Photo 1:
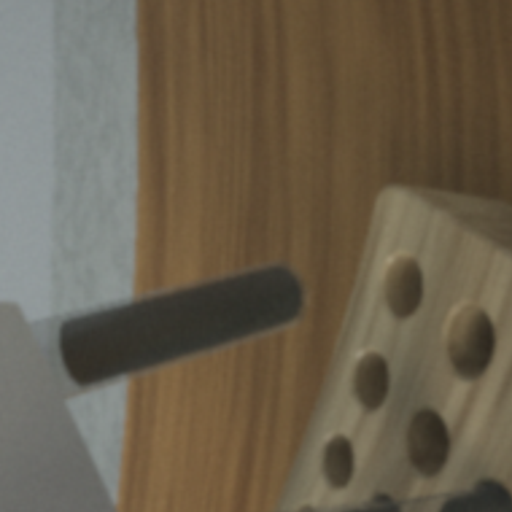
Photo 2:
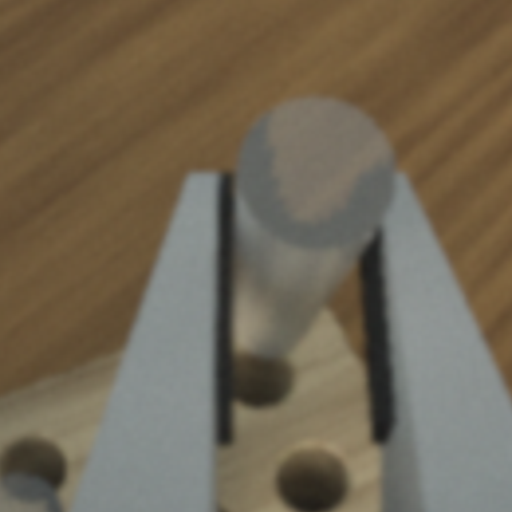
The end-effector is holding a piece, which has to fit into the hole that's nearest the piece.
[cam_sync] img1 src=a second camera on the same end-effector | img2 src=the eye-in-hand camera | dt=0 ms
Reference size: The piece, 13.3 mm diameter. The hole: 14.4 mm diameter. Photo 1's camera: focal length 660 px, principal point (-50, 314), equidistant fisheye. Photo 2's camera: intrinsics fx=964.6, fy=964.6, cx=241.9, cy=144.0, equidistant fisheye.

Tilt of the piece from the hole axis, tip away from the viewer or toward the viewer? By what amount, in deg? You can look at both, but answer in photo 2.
away, 18 degrees
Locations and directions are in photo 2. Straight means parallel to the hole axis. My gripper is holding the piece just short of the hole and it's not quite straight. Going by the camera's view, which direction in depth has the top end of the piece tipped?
Toward the camera
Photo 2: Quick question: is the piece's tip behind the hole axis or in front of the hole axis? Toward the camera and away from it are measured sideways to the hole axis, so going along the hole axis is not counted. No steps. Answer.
in front
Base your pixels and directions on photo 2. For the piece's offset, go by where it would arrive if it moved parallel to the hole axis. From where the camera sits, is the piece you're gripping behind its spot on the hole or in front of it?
In front
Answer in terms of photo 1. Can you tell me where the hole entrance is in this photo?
(400, 286)
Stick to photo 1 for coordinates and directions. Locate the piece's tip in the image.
(286, 292)
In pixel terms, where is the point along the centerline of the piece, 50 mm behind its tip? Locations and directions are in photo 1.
(67, 355)
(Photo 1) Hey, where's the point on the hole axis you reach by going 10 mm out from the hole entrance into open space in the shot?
(368, 284)
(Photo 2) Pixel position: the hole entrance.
(258, 374)
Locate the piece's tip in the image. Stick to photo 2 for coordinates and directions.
(270, 319)
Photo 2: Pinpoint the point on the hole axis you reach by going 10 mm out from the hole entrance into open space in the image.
(258, 355)
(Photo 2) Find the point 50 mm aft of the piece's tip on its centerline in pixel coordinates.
(289, 261)
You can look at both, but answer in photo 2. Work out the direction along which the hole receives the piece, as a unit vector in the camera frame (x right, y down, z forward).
[0.02, 0.60, 0.80]
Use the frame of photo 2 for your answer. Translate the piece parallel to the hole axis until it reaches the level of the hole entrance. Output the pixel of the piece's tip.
(268, 395)
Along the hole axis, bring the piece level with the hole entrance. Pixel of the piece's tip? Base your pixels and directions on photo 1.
(413, 296)
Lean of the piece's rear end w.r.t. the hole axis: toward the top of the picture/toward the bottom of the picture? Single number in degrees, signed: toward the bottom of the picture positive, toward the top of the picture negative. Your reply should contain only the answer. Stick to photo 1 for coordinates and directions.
+12
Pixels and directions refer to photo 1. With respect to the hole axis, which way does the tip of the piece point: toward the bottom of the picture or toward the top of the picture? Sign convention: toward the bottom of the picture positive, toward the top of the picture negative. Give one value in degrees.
-12
